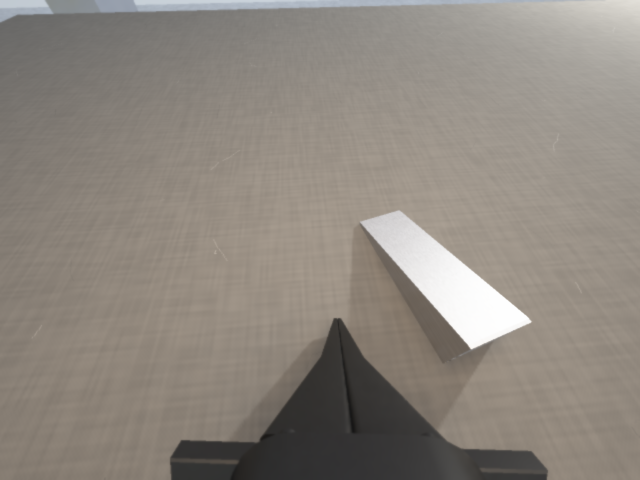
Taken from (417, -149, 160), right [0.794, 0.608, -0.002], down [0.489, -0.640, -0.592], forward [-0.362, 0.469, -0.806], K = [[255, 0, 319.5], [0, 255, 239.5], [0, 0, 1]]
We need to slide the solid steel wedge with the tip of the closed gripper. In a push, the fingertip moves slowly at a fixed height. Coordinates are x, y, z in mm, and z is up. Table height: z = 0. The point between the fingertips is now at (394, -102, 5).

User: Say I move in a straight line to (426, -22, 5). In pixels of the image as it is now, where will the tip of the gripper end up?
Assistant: (438, 261)

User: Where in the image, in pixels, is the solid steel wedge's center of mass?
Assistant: (435, 285)

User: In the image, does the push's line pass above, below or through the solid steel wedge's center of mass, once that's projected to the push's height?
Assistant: Above it

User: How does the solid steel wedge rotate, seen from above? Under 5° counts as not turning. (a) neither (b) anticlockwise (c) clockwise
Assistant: c
